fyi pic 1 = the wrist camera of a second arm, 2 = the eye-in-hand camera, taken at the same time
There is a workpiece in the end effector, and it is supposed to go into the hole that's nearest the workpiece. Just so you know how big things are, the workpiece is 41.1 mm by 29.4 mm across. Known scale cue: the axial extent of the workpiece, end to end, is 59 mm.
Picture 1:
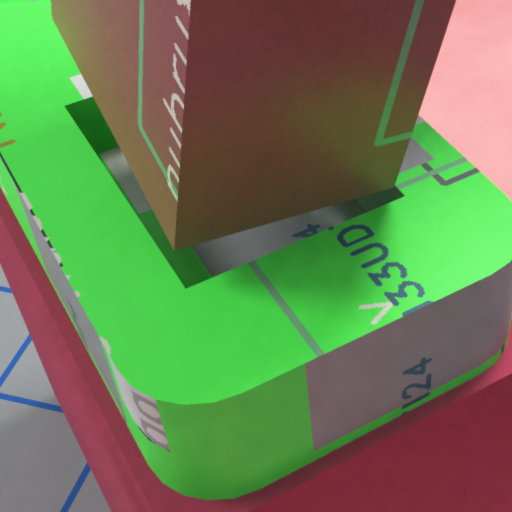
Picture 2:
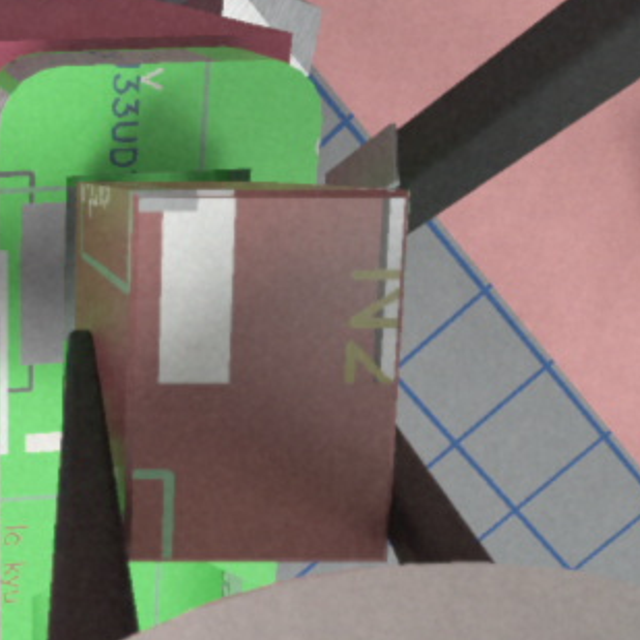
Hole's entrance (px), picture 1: (225, 148)
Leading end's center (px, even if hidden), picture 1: (218, 105)
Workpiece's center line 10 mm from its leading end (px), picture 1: (225, 44)
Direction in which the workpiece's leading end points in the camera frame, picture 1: [-0.21, 0.59, 0.78]
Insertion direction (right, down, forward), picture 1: [0.01, 0.69, 0.73]
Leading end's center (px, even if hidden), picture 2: (165, 310)
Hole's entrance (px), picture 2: (153, 296)
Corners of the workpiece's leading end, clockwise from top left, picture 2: (81, 186), (257, 186), (247, 430), (77, 430)
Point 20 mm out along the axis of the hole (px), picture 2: (192, 339)
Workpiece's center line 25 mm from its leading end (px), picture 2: (198, 334)
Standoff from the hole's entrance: 7.0 mm
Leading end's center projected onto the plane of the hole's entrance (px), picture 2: (153, 296)
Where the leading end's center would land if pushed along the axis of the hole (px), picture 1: (225, 148)
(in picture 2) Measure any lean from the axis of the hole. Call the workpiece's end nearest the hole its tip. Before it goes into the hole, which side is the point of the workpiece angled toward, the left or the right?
It's angled toward the right.
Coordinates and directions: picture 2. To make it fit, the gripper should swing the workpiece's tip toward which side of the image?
Left
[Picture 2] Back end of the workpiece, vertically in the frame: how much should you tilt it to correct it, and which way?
12°, down
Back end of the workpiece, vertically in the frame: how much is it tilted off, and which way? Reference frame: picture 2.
12°, up
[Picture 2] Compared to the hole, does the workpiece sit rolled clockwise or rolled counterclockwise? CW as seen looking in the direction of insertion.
Clockwise
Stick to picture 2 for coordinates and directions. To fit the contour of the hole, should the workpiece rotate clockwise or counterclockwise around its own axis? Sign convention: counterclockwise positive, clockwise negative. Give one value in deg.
2
